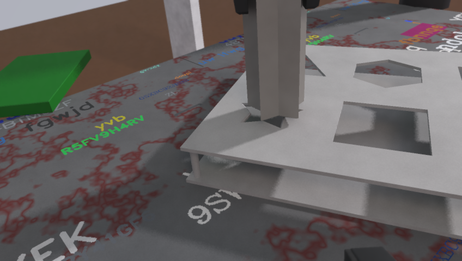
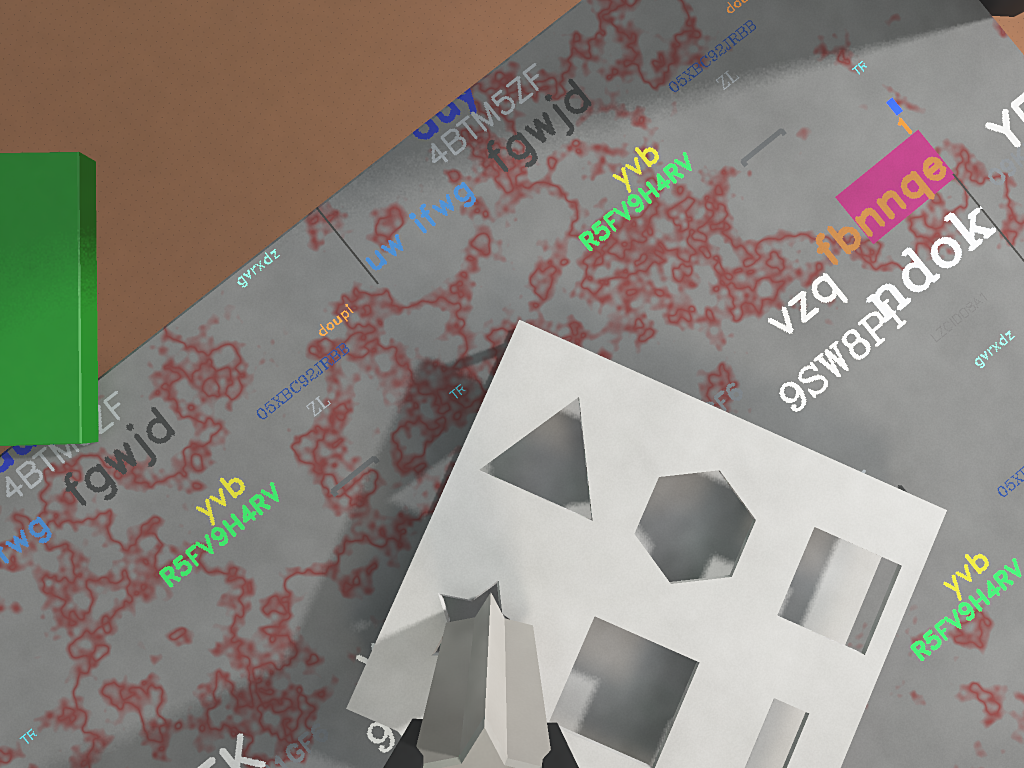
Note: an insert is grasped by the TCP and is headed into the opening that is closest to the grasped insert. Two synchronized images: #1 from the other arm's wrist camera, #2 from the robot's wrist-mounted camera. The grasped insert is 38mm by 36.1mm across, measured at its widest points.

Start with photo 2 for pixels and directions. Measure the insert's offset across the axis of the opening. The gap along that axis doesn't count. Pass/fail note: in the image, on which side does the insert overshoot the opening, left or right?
Right
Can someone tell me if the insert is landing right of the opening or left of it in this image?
It's landing right of it.
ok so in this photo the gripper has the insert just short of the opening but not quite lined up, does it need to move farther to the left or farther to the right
farther to the left
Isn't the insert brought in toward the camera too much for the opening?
No
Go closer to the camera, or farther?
Closer.
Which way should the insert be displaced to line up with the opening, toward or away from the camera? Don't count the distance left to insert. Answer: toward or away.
toward
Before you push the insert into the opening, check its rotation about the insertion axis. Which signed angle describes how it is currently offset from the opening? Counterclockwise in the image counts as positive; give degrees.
+22°
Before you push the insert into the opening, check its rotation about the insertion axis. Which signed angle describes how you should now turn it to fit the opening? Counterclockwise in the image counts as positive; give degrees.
-22°
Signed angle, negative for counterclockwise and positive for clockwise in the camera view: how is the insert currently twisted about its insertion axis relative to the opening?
-22°
